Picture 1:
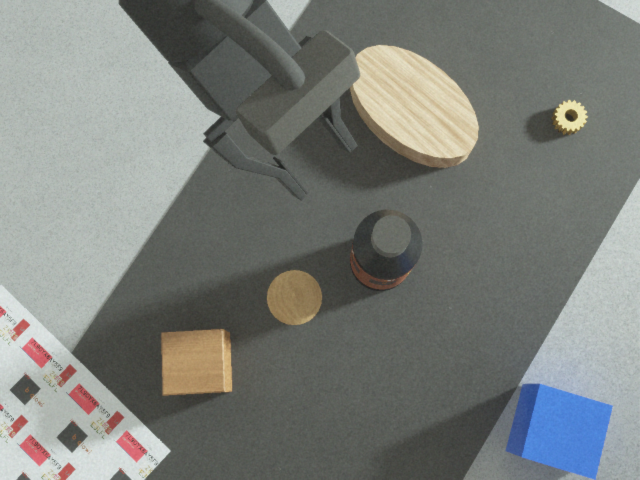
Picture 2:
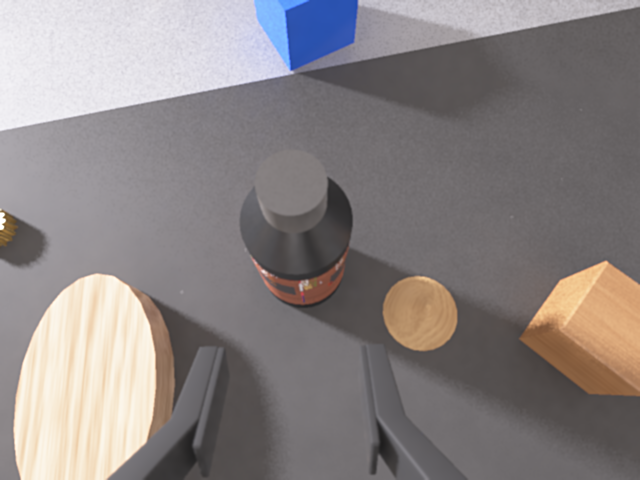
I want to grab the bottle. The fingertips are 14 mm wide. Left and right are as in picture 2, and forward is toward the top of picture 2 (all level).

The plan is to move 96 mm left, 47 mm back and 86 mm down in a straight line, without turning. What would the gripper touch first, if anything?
Nothing
